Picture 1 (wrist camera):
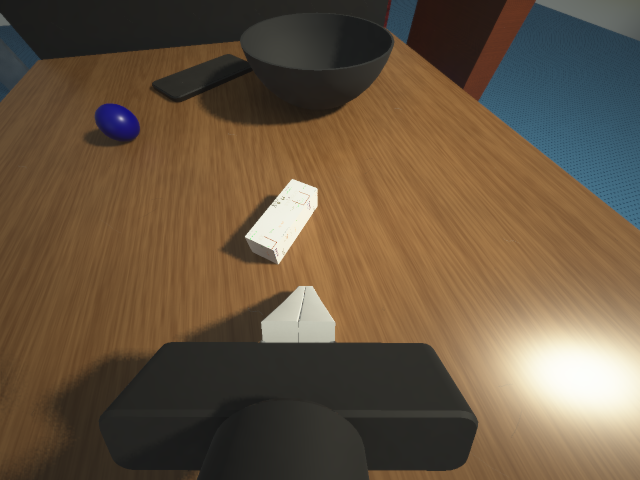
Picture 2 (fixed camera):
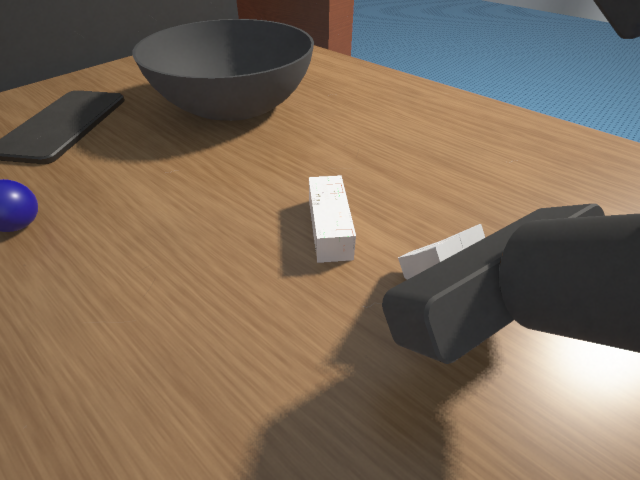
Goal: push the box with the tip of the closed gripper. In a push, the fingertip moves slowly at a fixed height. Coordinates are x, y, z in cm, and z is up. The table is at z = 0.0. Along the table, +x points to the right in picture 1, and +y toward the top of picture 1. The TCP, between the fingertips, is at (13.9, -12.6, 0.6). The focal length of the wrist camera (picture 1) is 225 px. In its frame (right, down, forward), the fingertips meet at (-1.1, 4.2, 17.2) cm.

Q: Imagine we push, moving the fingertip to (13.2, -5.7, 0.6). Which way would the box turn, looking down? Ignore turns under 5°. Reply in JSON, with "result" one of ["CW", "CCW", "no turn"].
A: {"result": "CCW"}
